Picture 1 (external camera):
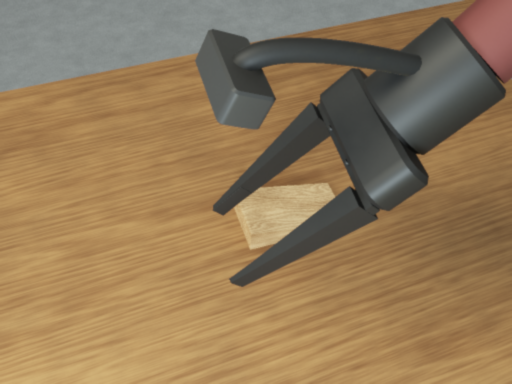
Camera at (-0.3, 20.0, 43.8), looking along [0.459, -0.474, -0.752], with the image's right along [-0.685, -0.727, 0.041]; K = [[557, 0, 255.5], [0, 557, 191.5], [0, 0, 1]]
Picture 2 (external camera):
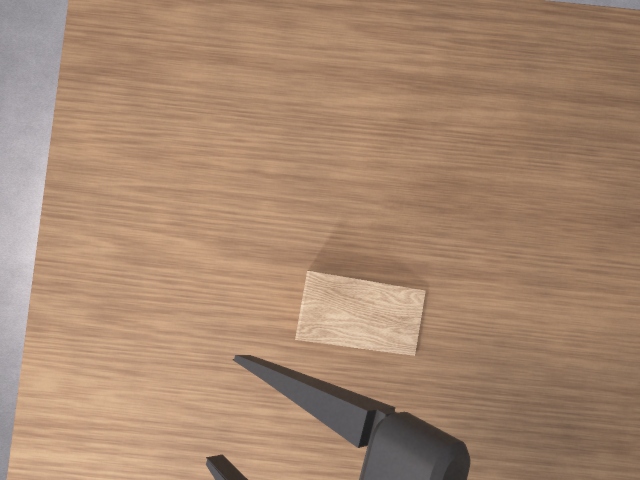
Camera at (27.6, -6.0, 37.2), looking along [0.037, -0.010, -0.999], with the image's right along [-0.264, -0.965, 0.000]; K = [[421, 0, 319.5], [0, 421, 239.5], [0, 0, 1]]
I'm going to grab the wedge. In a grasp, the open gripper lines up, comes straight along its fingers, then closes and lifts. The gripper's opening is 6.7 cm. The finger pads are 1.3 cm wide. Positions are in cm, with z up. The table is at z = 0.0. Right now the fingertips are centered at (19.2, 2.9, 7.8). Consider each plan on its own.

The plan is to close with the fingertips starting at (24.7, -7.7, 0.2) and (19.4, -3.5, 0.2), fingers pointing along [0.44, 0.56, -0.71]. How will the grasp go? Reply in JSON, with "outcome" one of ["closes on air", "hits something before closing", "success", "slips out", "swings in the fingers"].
{"outcome": "hits something before closing"}

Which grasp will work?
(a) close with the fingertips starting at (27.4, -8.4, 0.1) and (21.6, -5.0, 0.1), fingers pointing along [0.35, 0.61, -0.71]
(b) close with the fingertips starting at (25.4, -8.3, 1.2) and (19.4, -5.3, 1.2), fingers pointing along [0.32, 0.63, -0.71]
(b)

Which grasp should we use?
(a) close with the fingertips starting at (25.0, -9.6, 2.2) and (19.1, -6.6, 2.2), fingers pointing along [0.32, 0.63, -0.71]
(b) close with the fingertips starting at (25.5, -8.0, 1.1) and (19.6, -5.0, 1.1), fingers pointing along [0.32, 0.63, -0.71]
(b)
